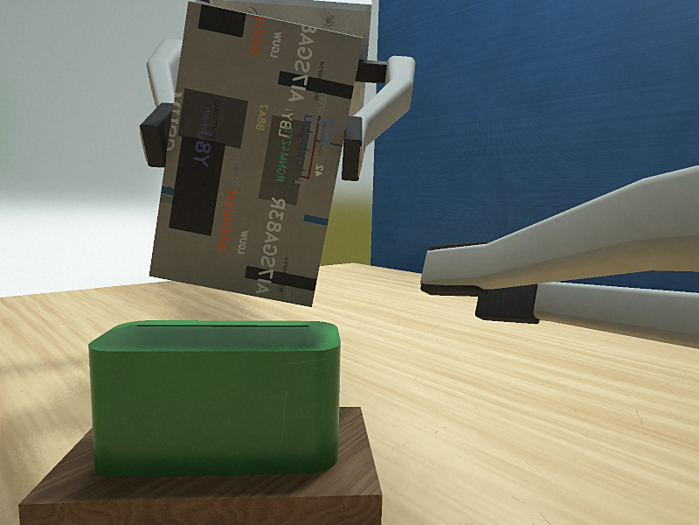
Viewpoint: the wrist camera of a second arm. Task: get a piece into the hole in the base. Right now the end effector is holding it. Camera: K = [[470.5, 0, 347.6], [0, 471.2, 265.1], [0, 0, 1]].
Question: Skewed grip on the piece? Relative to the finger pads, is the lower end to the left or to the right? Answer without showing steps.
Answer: left
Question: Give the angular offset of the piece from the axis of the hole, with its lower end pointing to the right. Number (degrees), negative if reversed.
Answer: -9
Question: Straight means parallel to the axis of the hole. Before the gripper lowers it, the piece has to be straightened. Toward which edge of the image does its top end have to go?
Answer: Left
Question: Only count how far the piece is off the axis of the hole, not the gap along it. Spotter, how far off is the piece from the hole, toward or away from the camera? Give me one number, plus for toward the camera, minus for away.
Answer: -2.2 mm
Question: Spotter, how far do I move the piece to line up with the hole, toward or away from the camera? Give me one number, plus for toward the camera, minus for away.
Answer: +2.2 mm
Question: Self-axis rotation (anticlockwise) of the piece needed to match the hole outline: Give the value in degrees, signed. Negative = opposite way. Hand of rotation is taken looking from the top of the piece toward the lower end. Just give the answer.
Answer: +4
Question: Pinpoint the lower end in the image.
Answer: (231, 291)
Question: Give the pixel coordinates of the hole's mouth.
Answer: (224, 325)
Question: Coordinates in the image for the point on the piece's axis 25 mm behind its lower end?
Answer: (243, 216)
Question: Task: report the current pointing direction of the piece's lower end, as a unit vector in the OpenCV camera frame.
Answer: [-0.19, 0.97, 0.13]
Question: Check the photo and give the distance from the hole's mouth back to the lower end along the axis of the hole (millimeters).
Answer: 10.8
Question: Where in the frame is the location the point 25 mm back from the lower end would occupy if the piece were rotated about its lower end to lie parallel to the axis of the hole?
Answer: (230, 215)
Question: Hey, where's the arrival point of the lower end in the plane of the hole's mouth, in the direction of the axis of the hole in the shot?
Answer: (231, 323)
